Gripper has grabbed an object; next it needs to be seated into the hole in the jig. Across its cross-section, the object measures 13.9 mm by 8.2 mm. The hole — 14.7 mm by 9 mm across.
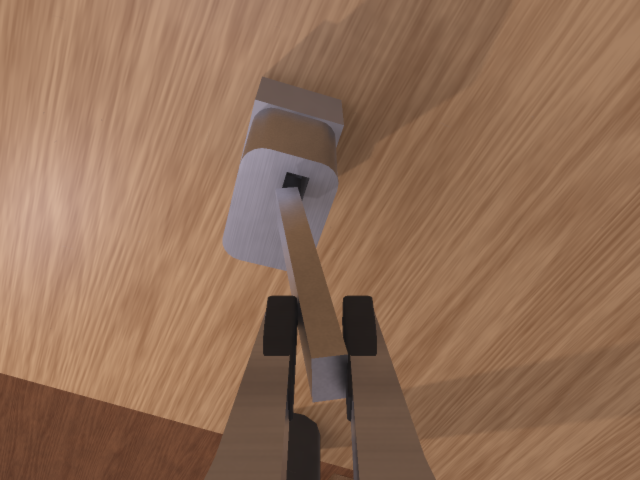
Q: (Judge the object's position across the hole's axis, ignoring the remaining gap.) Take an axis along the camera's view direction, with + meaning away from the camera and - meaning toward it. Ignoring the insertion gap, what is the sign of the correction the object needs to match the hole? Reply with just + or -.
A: -
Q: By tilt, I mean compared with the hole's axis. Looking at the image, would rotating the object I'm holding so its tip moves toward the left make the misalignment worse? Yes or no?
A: Yes
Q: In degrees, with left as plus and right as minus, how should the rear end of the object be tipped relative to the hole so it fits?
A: +9°
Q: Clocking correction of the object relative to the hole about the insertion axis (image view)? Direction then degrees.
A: CW 17 deg
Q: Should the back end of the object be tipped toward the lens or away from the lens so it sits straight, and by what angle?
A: Away from the lens, 5°
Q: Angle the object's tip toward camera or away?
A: toward
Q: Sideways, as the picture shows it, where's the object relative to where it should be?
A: Too far left
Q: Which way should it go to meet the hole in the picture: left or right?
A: Right
